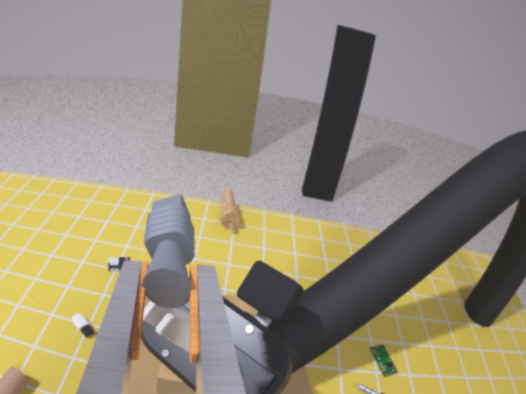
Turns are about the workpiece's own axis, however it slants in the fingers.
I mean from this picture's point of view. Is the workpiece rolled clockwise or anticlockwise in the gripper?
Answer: anticlockwise
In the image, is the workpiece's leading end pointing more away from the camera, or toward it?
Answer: away
